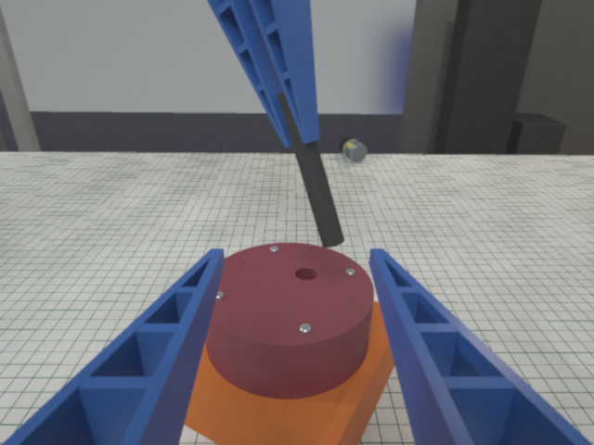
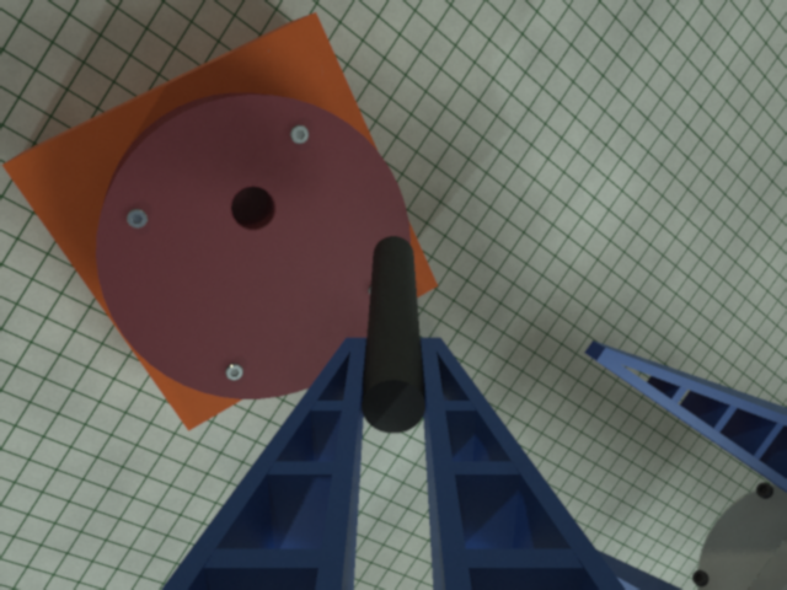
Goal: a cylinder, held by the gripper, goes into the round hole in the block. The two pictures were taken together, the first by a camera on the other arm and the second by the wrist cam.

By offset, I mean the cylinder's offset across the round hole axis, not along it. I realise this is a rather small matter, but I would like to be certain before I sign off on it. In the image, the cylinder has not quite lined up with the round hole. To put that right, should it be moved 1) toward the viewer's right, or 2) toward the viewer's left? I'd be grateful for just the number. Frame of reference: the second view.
2
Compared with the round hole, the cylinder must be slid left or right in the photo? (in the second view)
Left
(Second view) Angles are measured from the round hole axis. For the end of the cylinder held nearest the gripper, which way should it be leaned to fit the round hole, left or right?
right
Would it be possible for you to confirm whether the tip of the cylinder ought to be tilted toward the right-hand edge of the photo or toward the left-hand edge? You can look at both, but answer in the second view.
It ought to be tilted toward the left-hand edge.
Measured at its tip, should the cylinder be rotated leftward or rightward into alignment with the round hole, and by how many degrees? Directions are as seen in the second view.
Leftward, 20°
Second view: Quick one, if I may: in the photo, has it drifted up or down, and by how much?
Down, 6.7 mm
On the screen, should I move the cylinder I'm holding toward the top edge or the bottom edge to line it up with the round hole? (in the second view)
top
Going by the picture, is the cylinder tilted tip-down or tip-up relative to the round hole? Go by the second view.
tip-up
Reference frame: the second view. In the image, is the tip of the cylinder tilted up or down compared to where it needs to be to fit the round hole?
up
